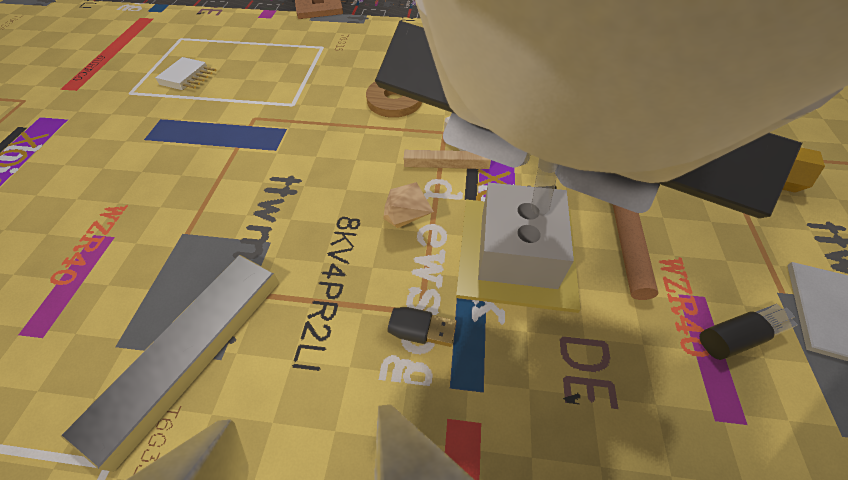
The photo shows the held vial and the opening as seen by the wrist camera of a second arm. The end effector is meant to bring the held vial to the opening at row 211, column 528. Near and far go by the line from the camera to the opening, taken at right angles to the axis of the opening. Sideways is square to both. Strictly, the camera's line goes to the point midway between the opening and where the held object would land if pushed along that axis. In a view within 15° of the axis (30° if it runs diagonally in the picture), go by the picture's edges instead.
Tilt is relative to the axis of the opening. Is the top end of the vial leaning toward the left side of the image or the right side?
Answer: Left side
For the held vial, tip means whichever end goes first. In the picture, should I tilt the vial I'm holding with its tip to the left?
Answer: Yes
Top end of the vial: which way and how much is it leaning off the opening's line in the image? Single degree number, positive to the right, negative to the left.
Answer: -6°
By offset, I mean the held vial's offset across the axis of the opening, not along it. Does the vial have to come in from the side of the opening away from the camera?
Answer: No
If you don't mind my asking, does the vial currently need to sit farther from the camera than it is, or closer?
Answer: farther
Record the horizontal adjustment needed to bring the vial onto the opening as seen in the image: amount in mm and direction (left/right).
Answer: 5 mm left
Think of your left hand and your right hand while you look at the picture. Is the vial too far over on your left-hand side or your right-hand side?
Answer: It's too far over on the right-hand side.
